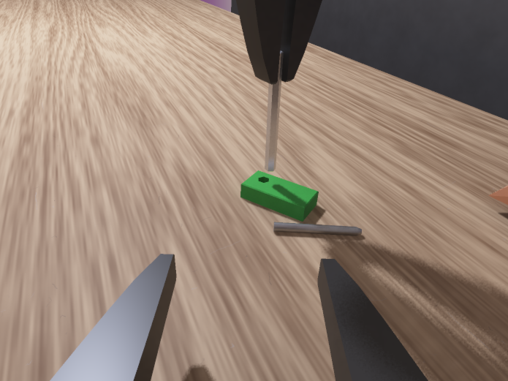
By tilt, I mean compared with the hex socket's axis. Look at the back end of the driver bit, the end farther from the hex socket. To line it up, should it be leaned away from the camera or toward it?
Away

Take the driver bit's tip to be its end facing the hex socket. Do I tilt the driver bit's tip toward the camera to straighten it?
Yes.

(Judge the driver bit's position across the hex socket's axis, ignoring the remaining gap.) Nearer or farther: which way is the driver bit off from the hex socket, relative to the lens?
Nearer

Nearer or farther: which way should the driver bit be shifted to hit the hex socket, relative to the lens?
Farther

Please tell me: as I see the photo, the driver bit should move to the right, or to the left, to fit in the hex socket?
To the left

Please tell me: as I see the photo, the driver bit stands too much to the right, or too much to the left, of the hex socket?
Too much to the right

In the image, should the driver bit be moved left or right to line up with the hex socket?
Left
